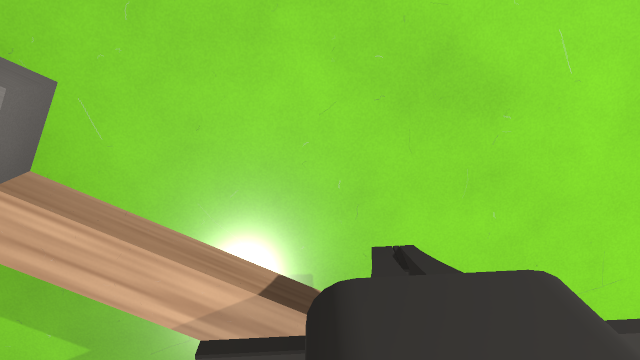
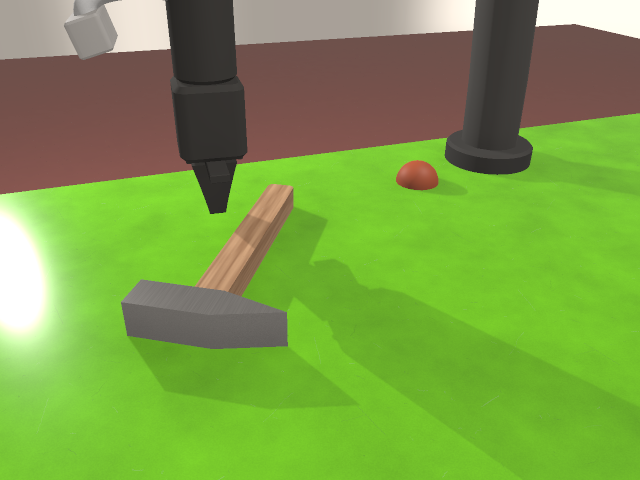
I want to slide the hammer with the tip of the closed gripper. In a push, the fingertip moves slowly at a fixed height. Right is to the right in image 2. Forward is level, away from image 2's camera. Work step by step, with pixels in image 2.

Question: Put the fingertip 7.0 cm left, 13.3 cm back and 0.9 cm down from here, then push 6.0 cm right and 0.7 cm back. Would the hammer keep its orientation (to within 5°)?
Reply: Center of mass: (201, 306)
Path: (74, 317) to (166, 325)
Looking along the push, its line passes 1.7 cm right of the center of mass.
Pushing on the right turns it counterclockwise.
Answer: No.
